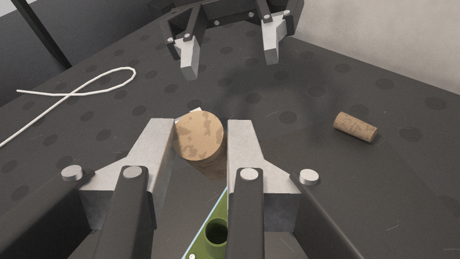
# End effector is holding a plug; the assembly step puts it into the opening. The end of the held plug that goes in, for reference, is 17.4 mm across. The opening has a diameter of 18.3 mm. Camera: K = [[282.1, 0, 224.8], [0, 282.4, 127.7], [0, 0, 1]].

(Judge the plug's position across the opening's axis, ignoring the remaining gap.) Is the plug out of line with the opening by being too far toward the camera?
No
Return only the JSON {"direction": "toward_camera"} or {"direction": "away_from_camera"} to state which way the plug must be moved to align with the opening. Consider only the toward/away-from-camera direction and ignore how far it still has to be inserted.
{"direction": "toward_camera"}
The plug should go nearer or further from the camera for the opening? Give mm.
Nearer, 5.7 mm.
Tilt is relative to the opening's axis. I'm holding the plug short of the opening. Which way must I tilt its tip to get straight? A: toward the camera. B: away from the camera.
A
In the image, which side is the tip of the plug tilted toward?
Right
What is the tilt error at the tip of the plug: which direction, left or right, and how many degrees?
Right, 11°
